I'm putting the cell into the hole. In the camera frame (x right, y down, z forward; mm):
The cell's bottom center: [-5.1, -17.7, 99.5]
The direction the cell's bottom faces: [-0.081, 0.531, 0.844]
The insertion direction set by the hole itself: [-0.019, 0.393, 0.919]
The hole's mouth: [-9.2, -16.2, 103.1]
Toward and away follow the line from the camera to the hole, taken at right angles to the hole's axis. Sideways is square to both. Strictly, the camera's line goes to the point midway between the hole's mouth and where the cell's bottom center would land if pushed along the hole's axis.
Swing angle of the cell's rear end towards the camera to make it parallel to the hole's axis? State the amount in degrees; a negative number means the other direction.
9

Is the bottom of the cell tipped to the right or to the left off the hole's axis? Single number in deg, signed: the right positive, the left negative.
-4

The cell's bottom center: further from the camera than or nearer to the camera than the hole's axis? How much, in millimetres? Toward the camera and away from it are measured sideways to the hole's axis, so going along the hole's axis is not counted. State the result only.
nearer, 0.5 mm

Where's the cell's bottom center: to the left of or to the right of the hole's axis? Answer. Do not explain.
right
